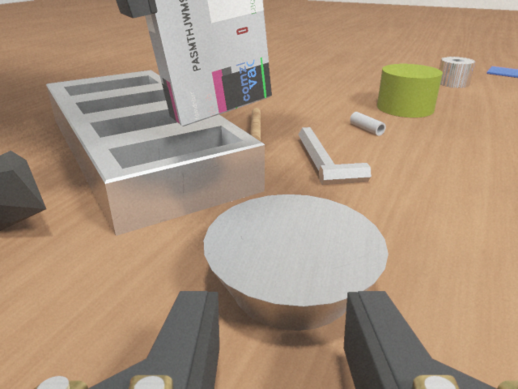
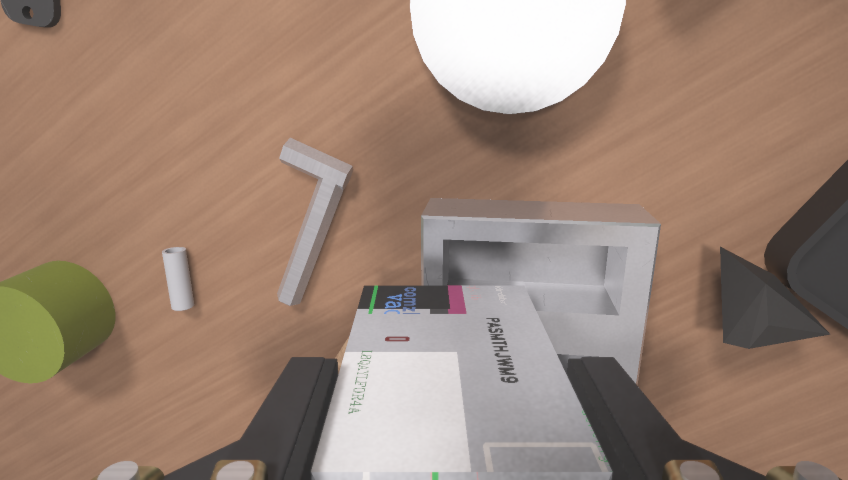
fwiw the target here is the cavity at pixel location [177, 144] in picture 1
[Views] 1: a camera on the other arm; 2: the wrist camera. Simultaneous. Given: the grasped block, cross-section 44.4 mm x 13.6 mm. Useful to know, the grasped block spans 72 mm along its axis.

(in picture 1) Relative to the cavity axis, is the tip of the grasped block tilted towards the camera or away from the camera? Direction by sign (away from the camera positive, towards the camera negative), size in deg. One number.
2.9

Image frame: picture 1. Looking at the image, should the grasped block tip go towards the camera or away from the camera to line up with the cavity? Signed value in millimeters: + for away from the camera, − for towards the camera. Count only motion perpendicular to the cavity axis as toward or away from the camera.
-15.1

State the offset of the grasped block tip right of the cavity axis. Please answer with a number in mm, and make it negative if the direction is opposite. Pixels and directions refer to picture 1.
20.4

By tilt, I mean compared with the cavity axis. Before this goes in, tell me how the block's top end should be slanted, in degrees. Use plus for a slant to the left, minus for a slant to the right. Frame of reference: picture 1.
-7.0°
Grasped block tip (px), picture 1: (222, 107)
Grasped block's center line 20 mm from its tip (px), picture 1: (214, 62)
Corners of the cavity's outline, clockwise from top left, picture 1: (108, 149), (221, 125), (243, 140), (122, 168)
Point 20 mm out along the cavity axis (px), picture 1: (172, 98)
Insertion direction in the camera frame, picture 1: [0.00, 0.86, 0.50]
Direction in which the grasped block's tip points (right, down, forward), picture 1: [0.11, 0.82, 0.56]
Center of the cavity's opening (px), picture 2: (531, 277)
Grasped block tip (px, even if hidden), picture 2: (443, 306)
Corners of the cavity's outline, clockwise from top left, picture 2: (443, 239), (628, 246), (619, 315), (442, 305)
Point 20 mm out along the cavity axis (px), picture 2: (536, 306)
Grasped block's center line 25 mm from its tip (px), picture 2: (447, 351)
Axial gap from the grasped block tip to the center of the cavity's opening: 10.1 mm
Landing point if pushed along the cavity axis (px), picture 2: (446, 292)
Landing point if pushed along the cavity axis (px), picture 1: (223, 129)

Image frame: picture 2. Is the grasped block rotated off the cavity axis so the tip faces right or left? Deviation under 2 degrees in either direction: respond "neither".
Left
